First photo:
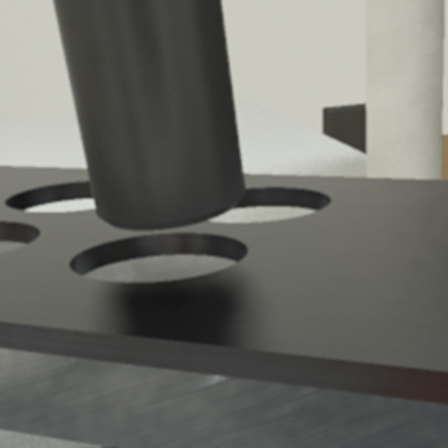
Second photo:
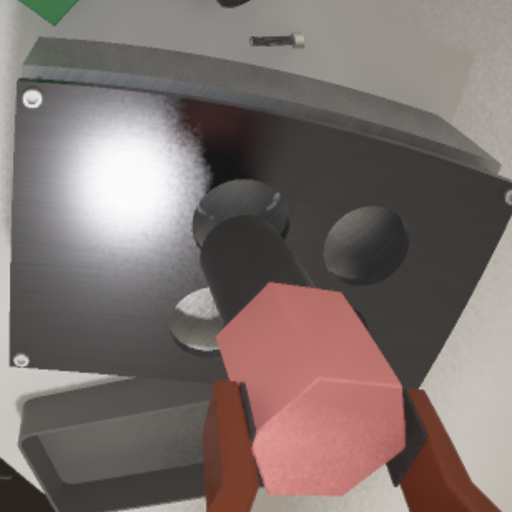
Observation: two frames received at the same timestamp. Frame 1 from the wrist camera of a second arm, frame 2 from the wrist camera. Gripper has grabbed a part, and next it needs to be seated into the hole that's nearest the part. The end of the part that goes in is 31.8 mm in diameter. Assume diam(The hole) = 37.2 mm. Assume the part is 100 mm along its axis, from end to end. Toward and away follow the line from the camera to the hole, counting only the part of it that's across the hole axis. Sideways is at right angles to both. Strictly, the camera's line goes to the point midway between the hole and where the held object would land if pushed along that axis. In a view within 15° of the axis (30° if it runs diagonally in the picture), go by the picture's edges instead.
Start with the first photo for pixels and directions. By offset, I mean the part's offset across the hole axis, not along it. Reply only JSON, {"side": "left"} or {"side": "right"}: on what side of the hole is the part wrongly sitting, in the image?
{"side": "right"}
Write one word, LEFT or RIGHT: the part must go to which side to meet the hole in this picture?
LEFT
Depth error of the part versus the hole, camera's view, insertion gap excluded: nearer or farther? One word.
farther
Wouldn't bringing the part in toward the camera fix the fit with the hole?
Yes
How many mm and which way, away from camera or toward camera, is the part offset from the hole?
7 mm away from the camera.
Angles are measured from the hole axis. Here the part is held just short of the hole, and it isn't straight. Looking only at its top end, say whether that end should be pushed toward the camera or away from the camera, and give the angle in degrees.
Away from the camera, 3°
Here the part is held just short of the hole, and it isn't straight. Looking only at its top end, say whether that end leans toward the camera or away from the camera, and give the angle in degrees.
Toward the camera, 3°
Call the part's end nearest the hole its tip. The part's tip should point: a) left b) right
a
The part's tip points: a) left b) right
b
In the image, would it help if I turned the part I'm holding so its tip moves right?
No
